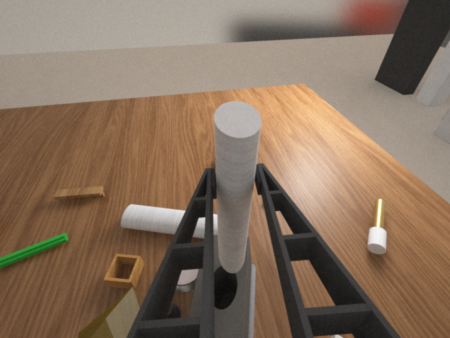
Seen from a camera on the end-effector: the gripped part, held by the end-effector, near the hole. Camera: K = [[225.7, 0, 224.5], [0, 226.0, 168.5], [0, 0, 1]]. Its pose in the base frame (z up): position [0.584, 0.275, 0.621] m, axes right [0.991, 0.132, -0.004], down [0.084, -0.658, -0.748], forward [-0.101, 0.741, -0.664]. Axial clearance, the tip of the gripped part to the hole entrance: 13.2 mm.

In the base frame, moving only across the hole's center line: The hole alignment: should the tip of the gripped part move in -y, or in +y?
-y
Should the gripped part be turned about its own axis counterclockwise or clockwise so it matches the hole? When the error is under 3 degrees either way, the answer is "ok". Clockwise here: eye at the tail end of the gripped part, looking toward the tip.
clockwise
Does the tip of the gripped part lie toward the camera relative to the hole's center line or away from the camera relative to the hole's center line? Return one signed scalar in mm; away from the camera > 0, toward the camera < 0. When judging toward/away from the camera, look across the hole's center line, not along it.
20
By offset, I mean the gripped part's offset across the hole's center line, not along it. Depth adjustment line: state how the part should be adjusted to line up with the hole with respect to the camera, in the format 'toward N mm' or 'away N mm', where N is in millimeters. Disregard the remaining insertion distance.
toward 20 mm
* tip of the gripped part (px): (231, 252)
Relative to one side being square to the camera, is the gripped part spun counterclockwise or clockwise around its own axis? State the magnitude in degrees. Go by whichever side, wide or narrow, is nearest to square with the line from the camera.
counterclockwise, 6 degrees
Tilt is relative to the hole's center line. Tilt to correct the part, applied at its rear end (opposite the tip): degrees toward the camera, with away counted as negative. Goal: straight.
-3°
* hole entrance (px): (223, 285)
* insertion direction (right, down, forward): [0.11, 0.75, 0.65]
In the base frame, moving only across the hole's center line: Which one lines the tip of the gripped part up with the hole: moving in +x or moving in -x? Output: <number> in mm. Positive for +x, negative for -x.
-6
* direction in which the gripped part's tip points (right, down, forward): [0.00, 0.74, 0.67]
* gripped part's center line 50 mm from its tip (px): (233, 220)
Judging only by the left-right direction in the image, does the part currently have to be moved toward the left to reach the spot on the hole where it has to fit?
Yes
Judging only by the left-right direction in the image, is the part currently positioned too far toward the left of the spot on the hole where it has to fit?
No
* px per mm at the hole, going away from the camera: 1.2
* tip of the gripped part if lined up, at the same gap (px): (221, 279)
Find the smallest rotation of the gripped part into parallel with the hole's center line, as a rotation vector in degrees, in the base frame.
[0, -7, 0]
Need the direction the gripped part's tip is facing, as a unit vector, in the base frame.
[-0.01, 0.00, -1.00]
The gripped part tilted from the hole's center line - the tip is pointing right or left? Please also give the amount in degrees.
left, 6 degrees
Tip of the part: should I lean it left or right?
Right.
